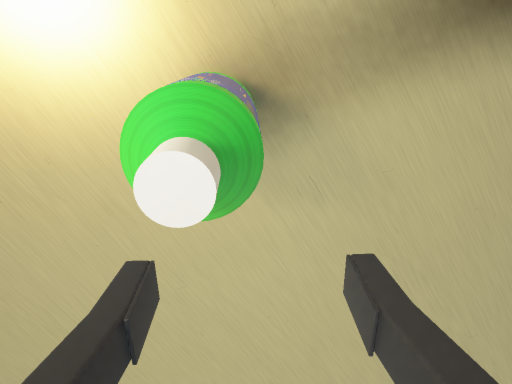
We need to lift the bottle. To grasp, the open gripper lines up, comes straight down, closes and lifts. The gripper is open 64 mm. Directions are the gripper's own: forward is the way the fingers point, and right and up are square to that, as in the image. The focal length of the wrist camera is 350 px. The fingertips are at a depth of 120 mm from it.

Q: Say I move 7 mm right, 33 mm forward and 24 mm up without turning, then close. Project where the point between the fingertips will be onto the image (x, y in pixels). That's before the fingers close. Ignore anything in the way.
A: (266, 178)

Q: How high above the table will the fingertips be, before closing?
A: 117 mm

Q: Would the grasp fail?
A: Yes
